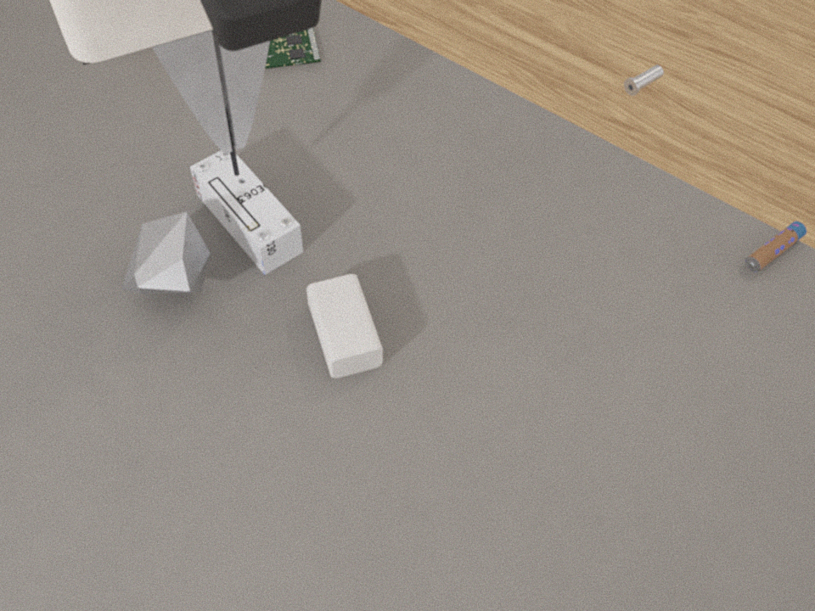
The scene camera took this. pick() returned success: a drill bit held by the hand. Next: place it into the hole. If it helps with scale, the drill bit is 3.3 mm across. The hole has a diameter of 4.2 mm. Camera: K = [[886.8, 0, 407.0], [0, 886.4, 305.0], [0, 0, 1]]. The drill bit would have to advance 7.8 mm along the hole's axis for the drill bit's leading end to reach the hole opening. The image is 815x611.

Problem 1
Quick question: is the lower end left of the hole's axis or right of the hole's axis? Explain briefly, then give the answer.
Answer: Lower end at [236, 174], hole at [241, 180]
Gap along the axis ≈ 7.8 mm
Pushed straight in, it lands at [238, 183]
Its miss has a component of 3.6 px left
Scale that way ≈ 1.74 px/mm
Offset = 3.6 / 1.74 = 2.1 mm
So: left
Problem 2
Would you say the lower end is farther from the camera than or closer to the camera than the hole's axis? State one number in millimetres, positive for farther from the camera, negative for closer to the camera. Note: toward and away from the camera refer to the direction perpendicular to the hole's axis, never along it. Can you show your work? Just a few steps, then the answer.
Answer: Lower end at [236, 174], hole at [241, 180]
Gap along the axis ≈ 7.8 mm
Pushed straight in, it lands at [238, 183]
Its miss has a component of 2.1 px closer to the camera
Scale that way ≈ 1.32 px/mm
Offset = 2.1 / 1.32 = 1.6 mm
So: -1.6
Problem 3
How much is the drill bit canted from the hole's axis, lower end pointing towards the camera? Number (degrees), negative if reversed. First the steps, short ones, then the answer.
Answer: If it were straight, the drill bit would be seen about 41° from end-on
It's seen about 41° from end-on
Its upper end leans 41 - 41 = 0°
So: 0
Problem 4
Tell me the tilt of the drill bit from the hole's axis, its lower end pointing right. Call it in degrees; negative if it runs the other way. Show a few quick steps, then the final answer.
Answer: Lower end at [236, 174]
20 mm back along its center line: [232, 150]
If it were straight, that would be at [232, 150]
The difference has a component of 0.0 px right
At about 1.83 px/mm, that's 0.0 / 1.83 = 0.0 mm
Its upper end leans asin(0.0 / 20) = 0° that way
So: 0
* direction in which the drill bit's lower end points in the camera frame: [-0.03, 0.54, 0.84]
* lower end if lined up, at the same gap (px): [240, 171]
